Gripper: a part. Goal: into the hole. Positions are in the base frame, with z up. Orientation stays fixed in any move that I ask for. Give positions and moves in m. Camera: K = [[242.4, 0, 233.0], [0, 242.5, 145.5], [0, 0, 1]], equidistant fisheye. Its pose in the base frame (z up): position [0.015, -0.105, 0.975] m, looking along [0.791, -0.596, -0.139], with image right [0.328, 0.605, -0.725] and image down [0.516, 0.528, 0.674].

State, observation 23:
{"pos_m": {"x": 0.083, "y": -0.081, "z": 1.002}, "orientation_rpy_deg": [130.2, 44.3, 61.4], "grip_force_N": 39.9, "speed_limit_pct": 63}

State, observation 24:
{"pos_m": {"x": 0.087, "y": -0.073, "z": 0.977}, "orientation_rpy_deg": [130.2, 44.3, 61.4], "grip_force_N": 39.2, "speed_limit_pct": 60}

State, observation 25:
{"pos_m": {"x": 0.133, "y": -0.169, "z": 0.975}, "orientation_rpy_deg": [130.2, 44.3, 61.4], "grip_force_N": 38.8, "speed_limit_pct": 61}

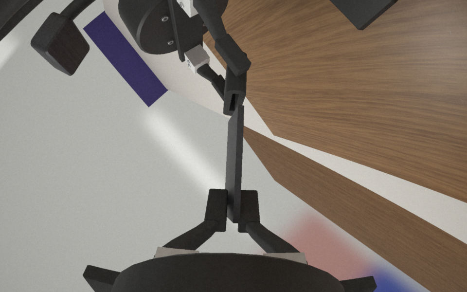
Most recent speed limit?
61%

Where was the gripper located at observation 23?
{"x": 0.083, "y": -0.081, "z": 1.002}
